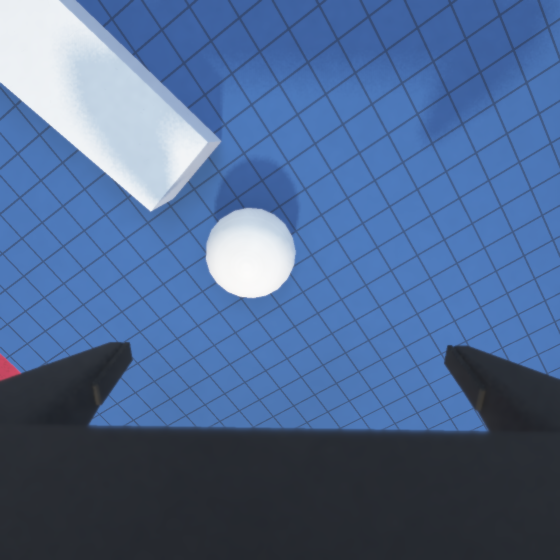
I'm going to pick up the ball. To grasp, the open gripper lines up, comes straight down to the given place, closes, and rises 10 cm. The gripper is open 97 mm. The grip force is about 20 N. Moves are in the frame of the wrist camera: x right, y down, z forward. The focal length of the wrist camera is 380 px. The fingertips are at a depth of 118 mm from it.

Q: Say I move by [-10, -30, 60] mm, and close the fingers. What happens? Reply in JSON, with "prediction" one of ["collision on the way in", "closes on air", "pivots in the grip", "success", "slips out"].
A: {"prediction": "success"}

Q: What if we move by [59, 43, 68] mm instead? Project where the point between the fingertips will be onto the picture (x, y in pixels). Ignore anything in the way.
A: [405, 414]

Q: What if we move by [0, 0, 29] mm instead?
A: [285, 337]
